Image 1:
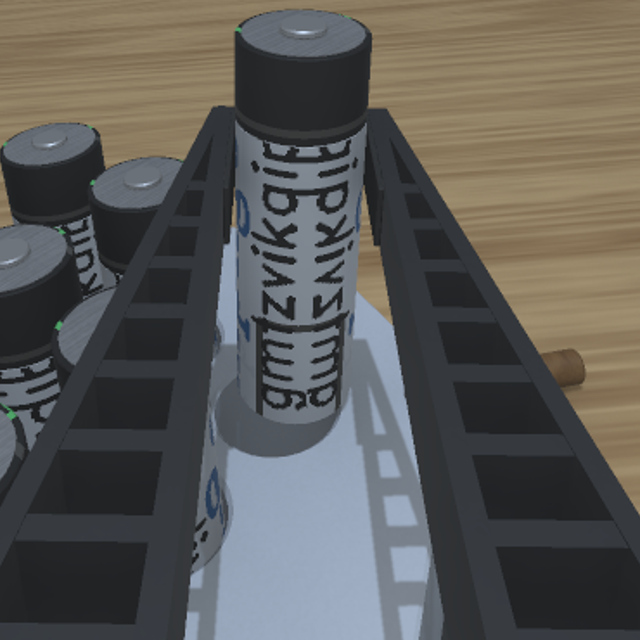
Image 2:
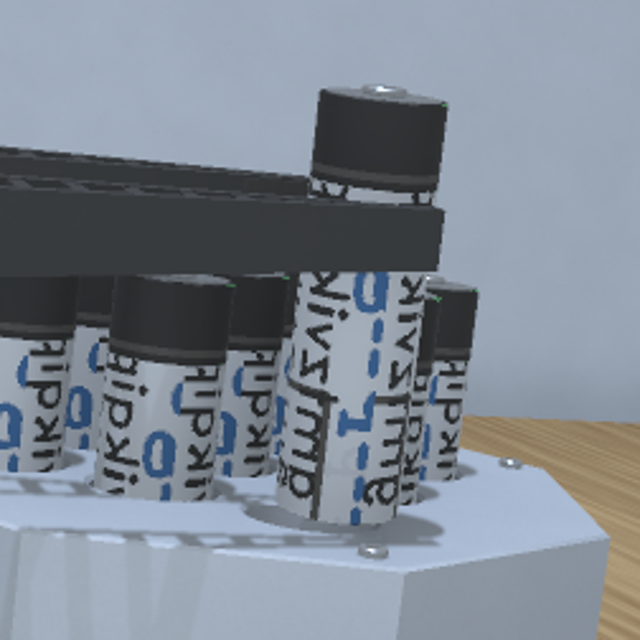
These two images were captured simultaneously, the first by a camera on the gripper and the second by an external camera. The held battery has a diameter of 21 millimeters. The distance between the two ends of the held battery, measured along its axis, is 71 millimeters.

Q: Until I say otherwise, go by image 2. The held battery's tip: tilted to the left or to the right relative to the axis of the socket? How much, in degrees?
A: 0 deg

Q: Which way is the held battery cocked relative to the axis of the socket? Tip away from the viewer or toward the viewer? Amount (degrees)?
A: away, 5 deg

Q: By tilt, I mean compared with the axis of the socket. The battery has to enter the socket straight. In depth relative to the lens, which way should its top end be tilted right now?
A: Away from the lens

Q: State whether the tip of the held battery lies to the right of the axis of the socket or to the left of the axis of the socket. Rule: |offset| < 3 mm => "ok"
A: right

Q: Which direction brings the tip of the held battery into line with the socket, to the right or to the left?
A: left

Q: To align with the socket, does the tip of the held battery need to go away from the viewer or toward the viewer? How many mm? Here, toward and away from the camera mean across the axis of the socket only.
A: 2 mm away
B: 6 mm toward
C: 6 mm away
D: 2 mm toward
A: A

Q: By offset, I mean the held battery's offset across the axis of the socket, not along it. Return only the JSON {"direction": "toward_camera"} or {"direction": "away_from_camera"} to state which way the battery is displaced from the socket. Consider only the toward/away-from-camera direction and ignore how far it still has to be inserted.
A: {"direction": "toward_camera"}
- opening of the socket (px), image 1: (275, 404)
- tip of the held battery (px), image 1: (293, 380)
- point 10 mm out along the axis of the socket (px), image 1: (271, 360)
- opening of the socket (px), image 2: (310, 515)
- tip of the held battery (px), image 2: (336, 507)
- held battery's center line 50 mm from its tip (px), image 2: (369, 217)
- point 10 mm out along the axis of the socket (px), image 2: (317, 458)
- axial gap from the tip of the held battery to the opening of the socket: 2 mm
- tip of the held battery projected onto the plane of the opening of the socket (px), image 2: (334, 521)
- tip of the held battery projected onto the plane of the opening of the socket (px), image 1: (294, 391)

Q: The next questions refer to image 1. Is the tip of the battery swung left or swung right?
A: It's swung left.

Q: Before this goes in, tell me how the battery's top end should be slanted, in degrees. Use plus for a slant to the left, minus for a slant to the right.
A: +4°

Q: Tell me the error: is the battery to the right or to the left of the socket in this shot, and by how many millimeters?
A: To the right, 4 millimeters

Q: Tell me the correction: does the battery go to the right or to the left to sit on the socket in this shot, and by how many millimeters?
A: To the left, 4 millimeters
